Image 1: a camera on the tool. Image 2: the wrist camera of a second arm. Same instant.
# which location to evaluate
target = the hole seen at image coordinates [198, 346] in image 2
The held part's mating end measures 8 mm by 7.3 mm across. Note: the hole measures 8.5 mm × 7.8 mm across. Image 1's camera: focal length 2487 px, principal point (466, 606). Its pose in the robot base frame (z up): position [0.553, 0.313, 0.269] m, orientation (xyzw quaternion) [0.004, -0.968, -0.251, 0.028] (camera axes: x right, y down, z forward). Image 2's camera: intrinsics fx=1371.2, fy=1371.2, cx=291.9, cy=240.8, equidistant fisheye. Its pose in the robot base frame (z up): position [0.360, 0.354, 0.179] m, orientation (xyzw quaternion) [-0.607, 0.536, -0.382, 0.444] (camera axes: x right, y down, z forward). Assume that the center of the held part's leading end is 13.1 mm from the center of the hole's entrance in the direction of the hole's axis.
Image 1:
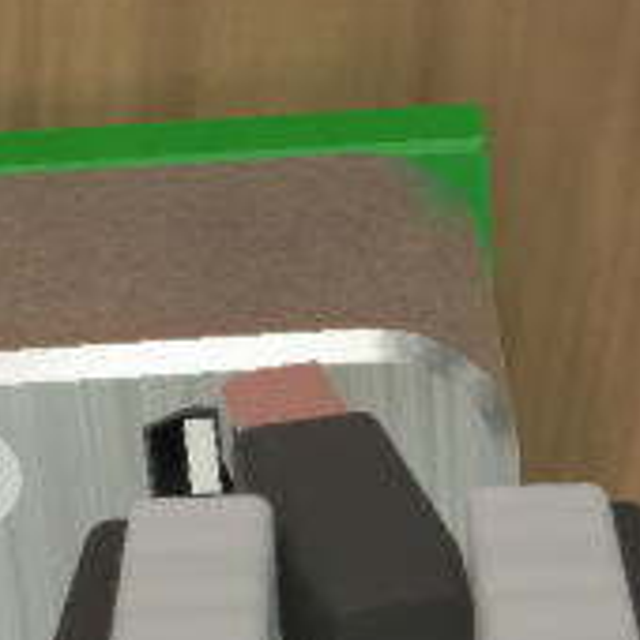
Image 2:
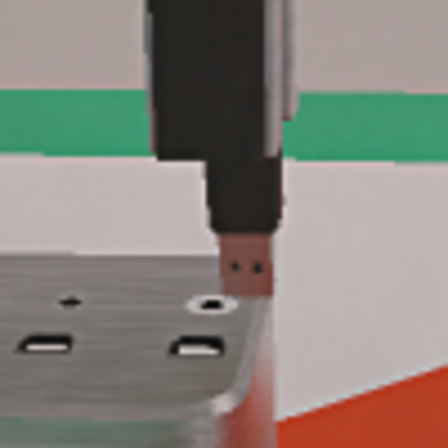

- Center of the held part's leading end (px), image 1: (269, 415)
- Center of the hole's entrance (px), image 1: (201, 460)
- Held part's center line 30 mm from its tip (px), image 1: (375, 608)
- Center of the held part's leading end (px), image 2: (250, 285)
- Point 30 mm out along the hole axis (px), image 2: (191, 168)
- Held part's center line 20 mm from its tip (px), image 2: (244, 172)
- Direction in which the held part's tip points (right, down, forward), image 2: [0.03, 0.85, 0.53]
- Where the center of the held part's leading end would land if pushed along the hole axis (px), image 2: (252, 362)
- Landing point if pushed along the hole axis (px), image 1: (272, 343)
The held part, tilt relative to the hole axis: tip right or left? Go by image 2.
Right
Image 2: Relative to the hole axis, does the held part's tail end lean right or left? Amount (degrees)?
Left, 2°
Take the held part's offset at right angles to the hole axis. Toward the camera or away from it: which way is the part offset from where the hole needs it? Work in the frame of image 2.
Toward
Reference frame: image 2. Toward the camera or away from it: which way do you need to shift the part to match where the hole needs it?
Away
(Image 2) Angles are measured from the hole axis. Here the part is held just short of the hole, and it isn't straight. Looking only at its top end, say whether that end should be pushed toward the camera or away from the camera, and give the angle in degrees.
Away from the camera, 13°
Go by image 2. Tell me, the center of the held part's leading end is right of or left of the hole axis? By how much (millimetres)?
Right, 8.7 mm
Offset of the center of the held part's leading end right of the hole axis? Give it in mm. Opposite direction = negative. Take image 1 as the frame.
4.8
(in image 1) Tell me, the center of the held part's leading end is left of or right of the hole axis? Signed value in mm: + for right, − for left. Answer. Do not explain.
4.8
